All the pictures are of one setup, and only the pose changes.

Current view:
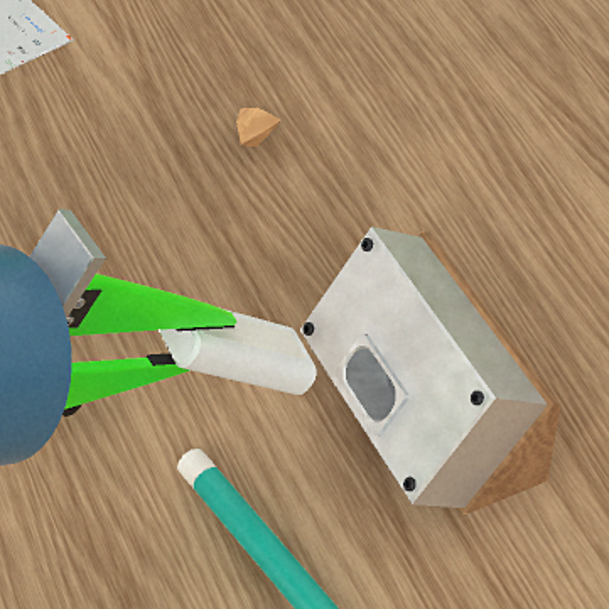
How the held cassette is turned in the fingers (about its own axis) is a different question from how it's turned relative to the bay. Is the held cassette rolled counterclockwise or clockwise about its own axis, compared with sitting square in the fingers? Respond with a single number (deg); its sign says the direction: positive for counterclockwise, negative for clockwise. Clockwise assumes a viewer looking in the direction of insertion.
0
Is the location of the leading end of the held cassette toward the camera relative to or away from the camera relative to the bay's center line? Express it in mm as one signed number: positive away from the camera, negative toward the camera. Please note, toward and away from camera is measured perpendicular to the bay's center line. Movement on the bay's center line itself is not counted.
+7
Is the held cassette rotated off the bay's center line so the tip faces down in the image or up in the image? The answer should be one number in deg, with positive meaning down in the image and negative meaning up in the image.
+5
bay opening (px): (368, 384)
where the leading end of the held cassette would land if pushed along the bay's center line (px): (358, 370)
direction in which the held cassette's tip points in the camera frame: [0.70, 0.18, 0.69]

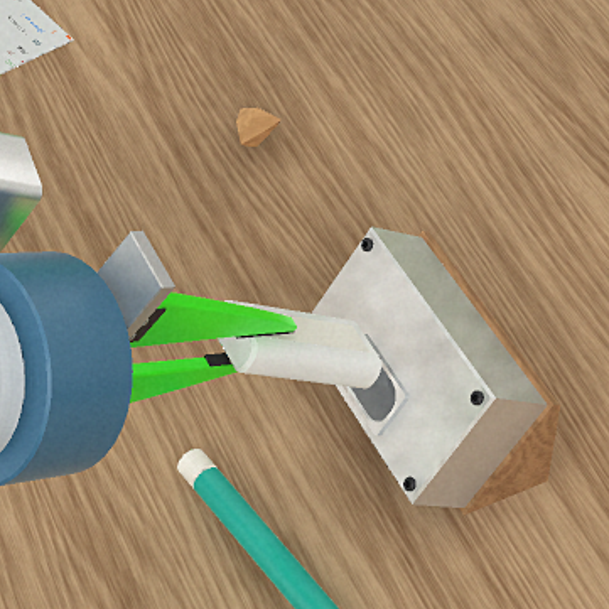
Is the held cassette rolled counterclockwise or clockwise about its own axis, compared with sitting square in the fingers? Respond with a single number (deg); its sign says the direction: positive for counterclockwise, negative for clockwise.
+10
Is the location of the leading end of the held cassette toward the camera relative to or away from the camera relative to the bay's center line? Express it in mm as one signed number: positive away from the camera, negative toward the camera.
-16
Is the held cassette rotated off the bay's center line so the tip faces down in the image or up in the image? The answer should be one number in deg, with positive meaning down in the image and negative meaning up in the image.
0
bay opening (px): (368, 384)
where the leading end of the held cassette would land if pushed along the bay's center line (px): (400, 360)
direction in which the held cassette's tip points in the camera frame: [0.76, 0.11, 0.64]

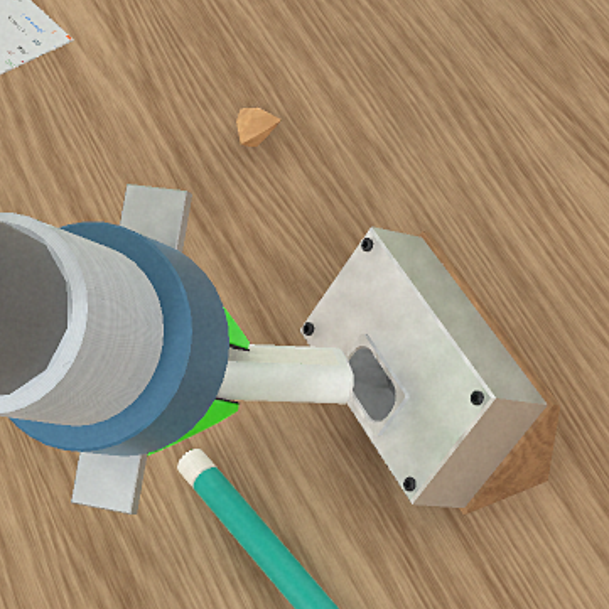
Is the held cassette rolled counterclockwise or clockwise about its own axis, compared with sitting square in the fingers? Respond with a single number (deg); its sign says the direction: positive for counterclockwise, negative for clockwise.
-24
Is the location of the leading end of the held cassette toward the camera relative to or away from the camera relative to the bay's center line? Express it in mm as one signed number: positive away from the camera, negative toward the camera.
-4
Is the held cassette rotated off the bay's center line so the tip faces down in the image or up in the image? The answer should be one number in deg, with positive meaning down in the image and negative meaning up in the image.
-5
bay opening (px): (368, 384)
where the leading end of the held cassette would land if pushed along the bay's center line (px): (375, 379)
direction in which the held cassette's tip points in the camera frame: [0.98, 0.04, 0.17]
